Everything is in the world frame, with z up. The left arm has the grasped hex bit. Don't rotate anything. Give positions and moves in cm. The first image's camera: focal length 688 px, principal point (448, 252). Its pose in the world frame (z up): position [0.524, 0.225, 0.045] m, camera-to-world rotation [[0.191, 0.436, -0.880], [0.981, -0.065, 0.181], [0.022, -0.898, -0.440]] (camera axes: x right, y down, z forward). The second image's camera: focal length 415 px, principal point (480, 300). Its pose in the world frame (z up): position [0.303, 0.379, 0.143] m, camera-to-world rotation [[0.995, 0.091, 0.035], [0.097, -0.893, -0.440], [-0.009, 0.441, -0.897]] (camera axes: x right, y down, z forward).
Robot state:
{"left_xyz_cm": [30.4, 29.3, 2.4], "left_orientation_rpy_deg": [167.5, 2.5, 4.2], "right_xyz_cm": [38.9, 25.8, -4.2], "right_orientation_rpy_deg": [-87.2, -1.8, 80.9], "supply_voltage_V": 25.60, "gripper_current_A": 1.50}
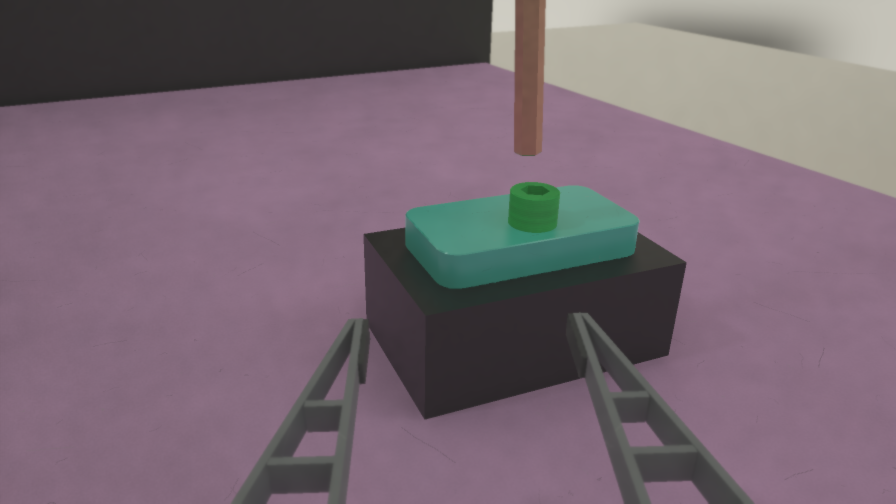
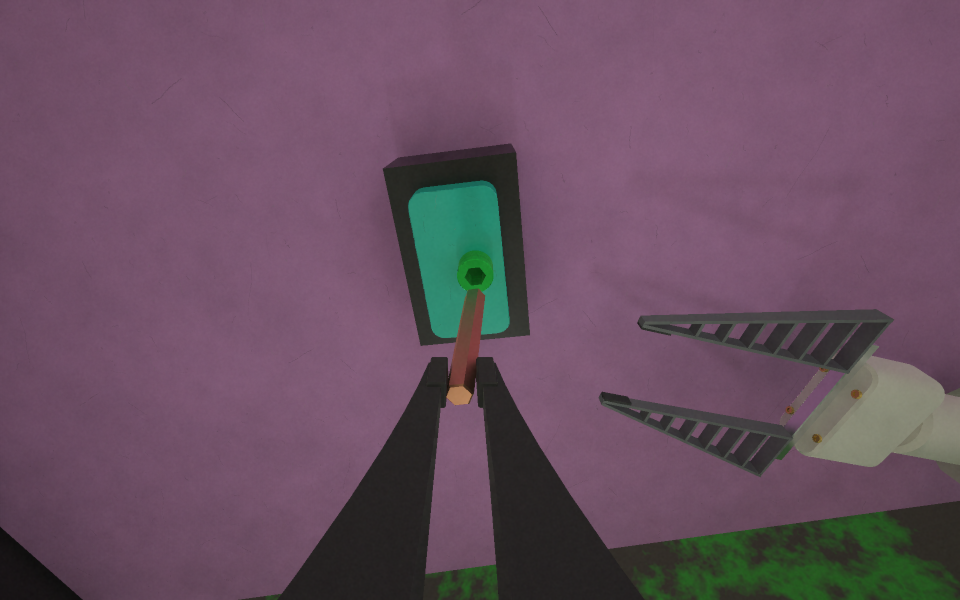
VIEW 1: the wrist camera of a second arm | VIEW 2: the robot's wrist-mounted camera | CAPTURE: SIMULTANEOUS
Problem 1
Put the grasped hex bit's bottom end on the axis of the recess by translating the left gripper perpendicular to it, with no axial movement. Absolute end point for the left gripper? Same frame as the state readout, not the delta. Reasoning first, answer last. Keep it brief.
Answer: Now at [30.4, 29.3, 2.4]
Move by [-0.1, 0.4, 0.0]
x: 30.4 - 0.1 = 30.3
y: 29.3 + 0.4 = 29.7
z: 2.4 + 0.0 = 2.4
So: [30.3, 29.7, 2.4]

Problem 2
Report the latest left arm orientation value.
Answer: [167.5, 2.5, 4.2]
